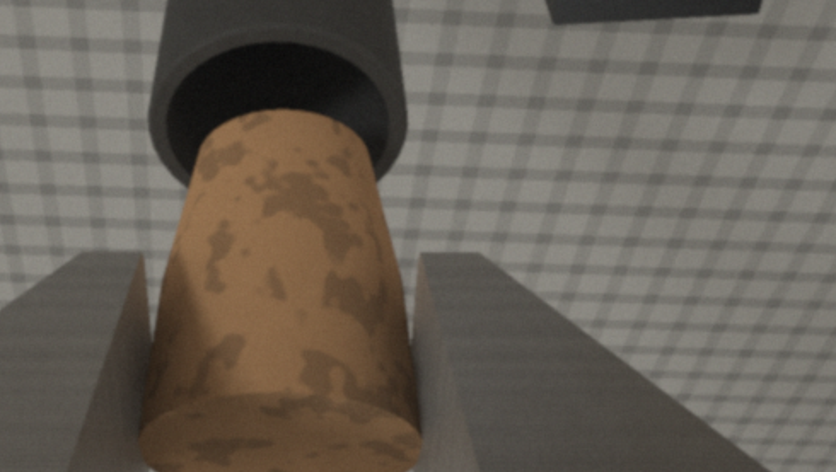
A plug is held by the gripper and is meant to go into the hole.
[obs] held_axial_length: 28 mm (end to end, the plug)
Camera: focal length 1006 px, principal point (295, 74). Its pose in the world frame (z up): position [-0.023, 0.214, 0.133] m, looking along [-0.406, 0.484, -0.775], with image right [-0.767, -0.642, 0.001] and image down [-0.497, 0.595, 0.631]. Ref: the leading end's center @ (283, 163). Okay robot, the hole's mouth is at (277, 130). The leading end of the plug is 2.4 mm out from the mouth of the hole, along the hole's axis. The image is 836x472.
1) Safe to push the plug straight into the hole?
Not yet. Swing the plug's rear end 10° to the near side, pivoting on its leading end. Move the plug 0.6 mm left and 2.2 mm to the near side. Then guide it straight in.

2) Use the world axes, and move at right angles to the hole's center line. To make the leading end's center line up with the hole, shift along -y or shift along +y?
-y

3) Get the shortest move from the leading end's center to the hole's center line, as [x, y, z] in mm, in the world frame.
[1.9, -1.3, 0.0]

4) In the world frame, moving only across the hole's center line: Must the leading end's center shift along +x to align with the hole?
yes

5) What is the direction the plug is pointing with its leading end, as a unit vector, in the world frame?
[0.11, -0.13, -0.99]

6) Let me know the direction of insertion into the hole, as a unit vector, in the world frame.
[0.00, 0.00, -1.00]
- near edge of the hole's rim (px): (279, 41)
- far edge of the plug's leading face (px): (283, 211)
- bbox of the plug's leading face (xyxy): [199, 110, 369, 211]
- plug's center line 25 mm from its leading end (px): (280, 413)
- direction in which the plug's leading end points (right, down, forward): [0.00, -0.75, 0.66]
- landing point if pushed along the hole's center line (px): (284, 146)
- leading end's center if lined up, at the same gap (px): (277, 147)
